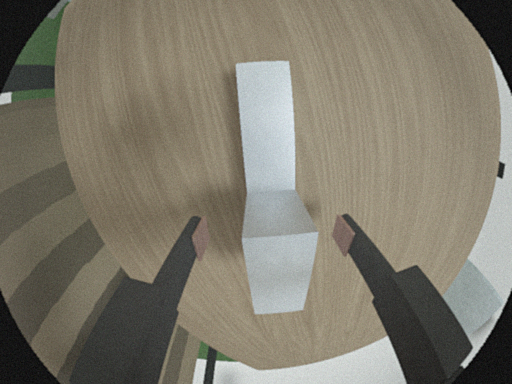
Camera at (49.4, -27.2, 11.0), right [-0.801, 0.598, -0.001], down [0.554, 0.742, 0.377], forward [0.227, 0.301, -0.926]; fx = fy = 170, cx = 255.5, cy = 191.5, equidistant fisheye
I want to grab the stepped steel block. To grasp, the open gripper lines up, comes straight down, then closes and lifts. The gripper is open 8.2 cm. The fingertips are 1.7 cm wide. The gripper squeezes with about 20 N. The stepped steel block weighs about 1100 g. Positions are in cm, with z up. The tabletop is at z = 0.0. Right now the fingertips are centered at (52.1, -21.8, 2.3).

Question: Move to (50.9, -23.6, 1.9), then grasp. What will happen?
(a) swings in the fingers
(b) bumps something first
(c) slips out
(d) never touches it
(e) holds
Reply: e
